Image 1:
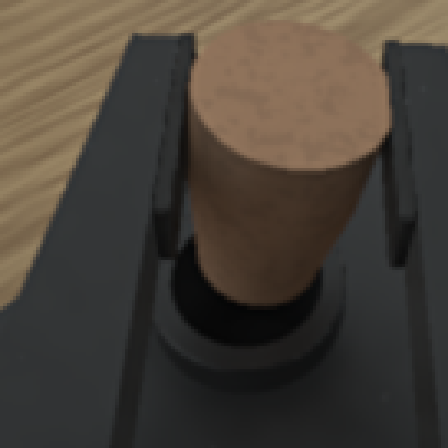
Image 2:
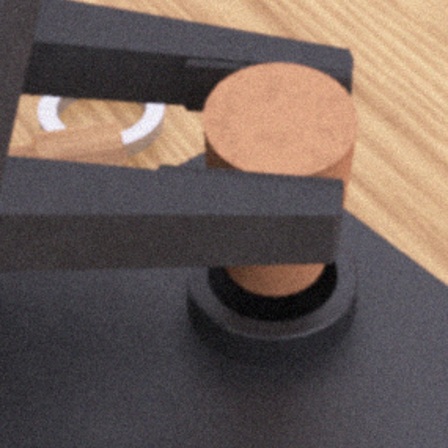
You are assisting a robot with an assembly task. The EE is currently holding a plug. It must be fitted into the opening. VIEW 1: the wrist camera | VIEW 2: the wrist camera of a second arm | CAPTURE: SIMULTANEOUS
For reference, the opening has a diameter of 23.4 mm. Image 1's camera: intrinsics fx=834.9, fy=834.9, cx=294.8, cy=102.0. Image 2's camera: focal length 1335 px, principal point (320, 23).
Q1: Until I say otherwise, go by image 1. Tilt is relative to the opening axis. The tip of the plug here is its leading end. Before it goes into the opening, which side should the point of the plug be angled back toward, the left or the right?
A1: It should be angled back toward the right.
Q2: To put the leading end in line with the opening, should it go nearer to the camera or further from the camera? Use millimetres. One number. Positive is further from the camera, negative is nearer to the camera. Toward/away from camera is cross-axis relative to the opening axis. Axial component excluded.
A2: 0
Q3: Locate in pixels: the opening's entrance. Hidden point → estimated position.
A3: (246, 276)
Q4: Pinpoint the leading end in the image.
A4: (258, 251)
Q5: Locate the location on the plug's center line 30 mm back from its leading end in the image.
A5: (288, 114)
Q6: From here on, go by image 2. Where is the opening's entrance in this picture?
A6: (272, 272)
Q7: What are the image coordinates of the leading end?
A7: (274, 253)
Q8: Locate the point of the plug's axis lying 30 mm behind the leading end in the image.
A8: (279, 137)
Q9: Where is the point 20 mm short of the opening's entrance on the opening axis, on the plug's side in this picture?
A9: (276, 188)
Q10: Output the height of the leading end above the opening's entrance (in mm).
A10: 7 mm
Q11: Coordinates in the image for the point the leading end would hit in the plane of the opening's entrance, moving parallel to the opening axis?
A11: (273, 280)
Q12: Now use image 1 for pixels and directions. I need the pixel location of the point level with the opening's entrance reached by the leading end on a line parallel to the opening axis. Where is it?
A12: (260, 275)
